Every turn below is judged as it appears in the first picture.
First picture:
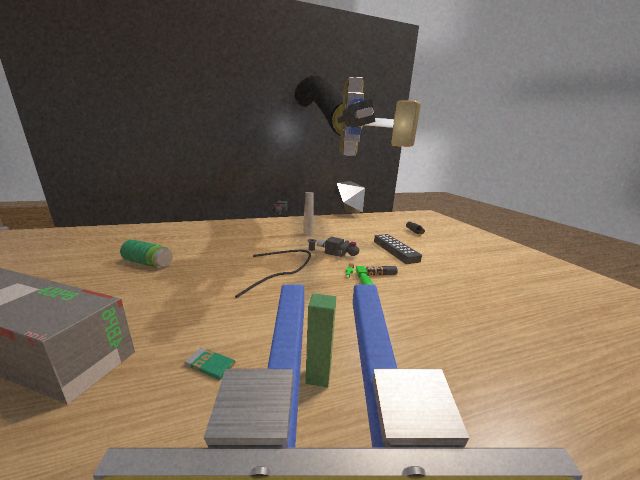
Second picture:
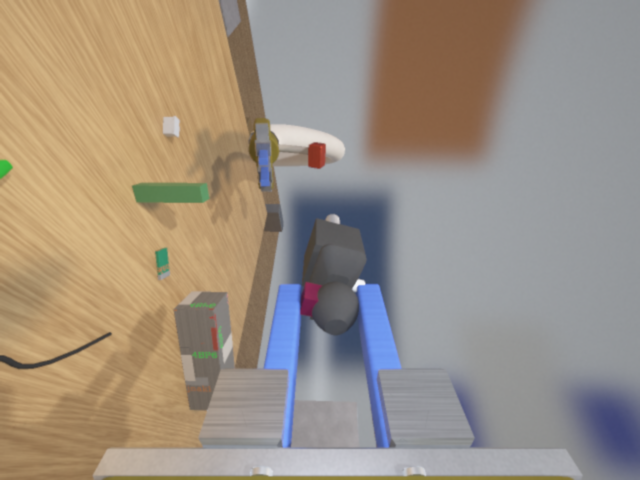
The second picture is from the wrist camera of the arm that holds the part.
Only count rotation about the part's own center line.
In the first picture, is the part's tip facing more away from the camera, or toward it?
Toward

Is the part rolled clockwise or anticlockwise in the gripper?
Anticlockwise
